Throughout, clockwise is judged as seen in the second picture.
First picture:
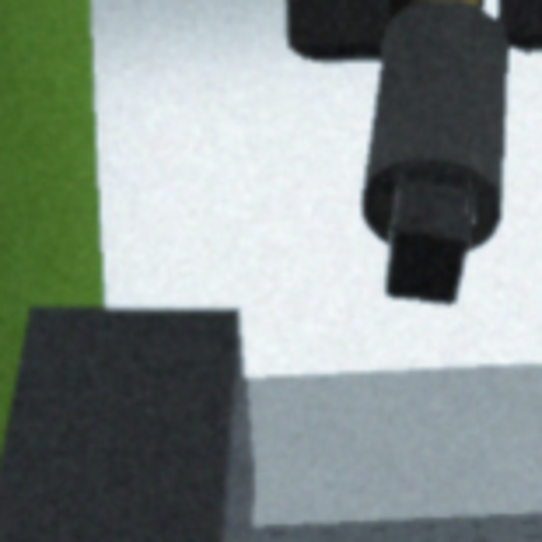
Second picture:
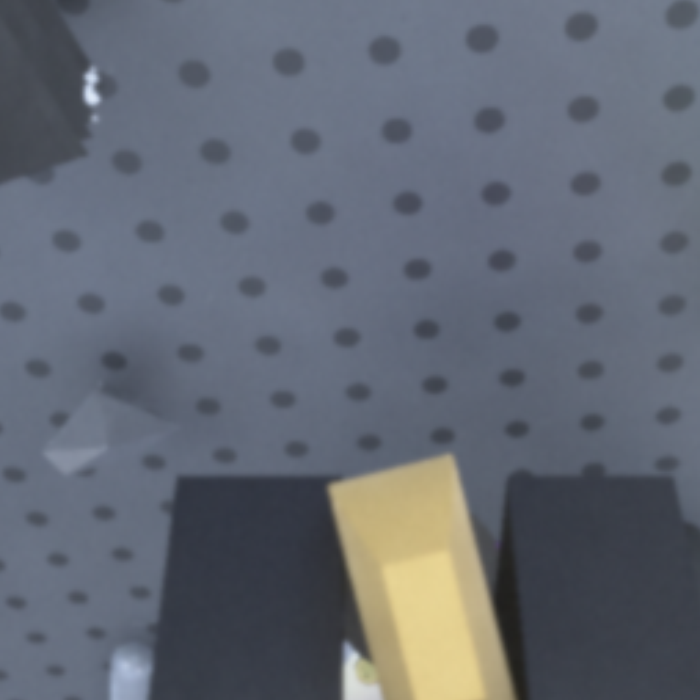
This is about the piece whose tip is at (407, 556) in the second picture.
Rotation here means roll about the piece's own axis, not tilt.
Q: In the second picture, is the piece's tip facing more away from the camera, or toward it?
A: away
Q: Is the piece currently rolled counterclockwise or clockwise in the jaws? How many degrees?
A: 14 degrees counterclockwise
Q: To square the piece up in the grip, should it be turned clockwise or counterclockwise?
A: clockwise
